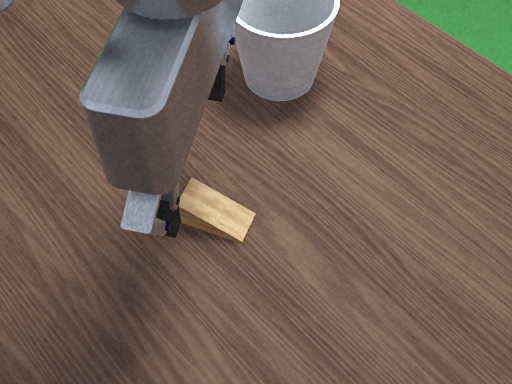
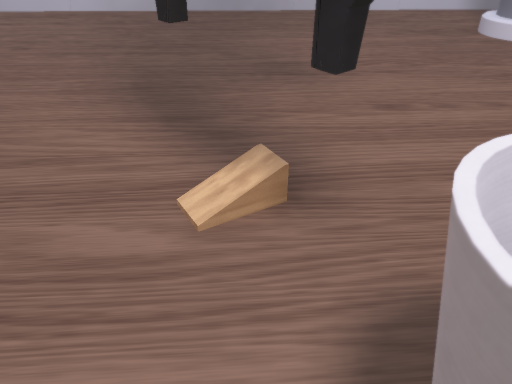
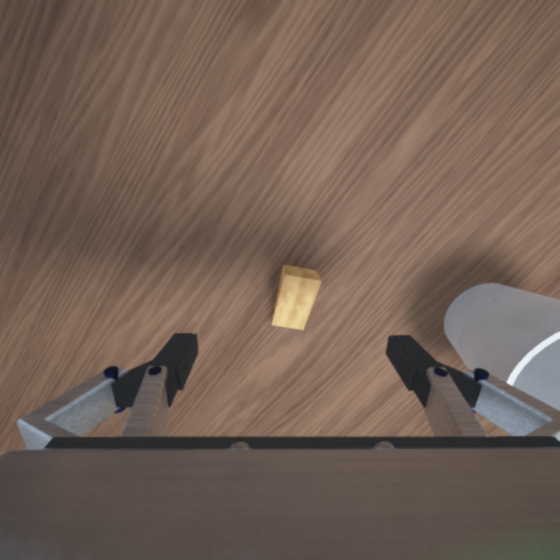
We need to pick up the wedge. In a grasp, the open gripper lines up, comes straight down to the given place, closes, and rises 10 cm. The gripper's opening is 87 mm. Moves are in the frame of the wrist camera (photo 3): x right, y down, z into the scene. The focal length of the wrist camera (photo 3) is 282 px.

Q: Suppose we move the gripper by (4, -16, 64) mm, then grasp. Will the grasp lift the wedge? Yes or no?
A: Yes

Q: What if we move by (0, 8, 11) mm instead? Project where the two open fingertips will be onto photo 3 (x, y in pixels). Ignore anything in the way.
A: (205, 354) and (378, 356)

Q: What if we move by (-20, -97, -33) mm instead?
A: (109, 76) and (364, 84)

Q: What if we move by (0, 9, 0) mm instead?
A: (198, 362) and (386, 364)

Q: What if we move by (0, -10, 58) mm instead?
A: (223, 308) and (354, 309)

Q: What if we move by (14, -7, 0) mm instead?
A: (228, 327) and (416, 328)

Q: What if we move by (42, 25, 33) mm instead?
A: (287, 374) and (437, 375)

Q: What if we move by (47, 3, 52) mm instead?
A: (295, 328) and (429, 330)
